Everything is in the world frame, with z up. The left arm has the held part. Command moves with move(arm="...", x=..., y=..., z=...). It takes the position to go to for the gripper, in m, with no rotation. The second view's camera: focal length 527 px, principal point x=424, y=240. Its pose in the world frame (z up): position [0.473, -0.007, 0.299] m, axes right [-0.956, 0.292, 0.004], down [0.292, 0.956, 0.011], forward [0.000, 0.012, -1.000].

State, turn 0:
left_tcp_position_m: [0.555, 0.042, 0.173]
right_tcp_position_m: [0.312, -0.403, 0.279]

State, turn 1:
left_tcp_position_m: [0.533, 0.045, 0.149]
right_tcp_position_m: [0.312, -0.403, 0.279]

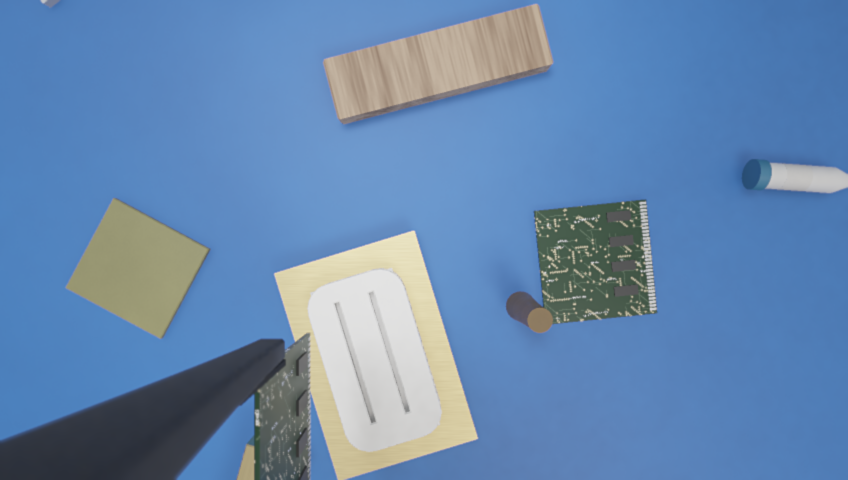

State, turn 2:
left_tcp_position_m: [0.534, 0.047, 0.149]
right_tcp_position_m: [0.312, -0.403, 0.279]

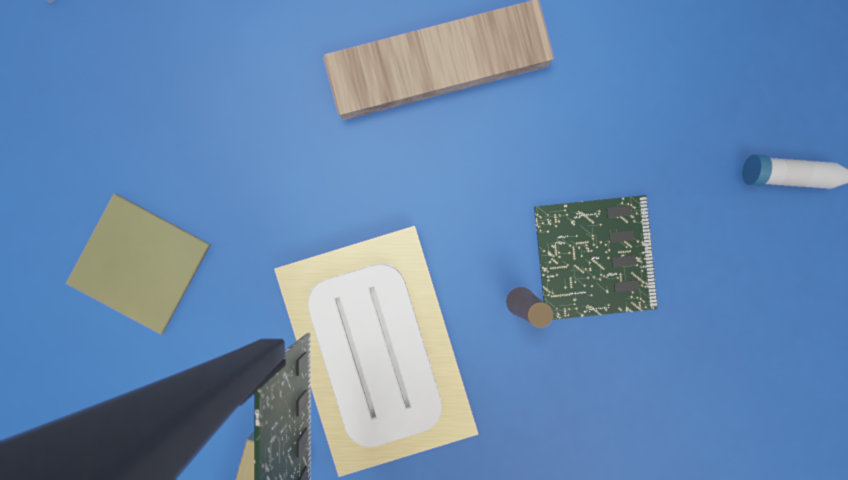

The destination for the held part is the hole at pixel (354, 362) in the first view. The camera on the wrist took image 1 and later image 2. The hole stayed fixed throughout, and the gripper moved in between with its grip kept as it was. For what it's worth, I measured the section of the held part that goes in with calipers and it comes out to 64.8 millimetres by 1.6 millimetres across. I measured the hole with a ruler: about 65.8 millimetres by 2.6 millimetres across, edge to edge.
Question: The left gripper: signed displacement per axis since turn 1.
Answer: [0.001, 0.002, 0.000]
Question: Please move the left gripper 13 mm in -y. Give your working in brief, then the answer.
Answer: Now at [0.534, 0.047, 0.149]
Move by [0.000, -0.013, 0.000]
x: 0.534 + 0.000 = 0.534
y: 0.047 - 0.013 = 0.034
z: 0.149 + 0.000 = 0.149
Answer: move(arm="left", x=0.534, y=0.034, z=0.149)
